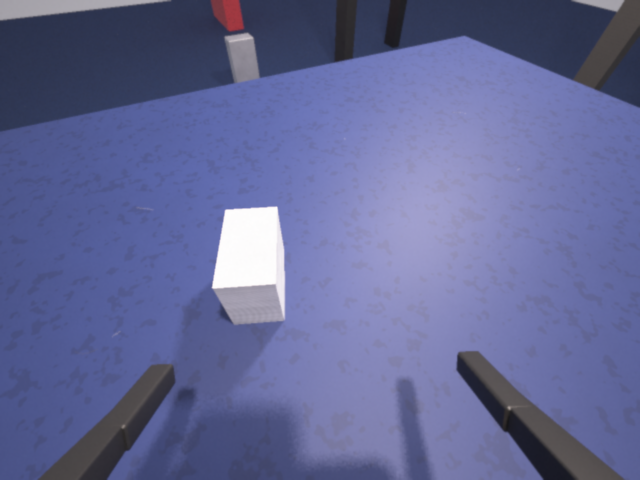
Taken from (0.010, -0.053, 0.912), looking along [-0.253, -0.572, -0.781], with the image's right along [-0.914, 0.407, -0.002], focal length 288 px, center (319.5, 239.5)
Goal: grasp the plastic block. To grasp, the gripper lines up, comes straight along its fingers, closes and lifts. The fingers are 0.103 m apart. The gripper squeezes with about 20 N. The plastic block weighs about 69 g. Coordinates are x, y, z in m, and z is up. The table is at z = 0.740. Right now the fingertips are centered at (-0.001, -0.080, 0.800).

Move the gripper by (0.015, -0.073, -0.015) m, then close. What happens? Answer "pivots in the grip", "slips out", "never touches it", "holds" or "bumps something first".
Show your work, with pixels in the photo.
Open fingertips: (140, 259) and (332, 253)
Their height above the table: 0.045 m
Way in: clear.
The fingers overlap it by 0.004 m from their tips.
Width at the pads: 0.031 m
Once gripped, the pads press on it head-on.
Weight: about 69 g
Center of mass: (255, 265)
The pads can hold that.
Answer: holds
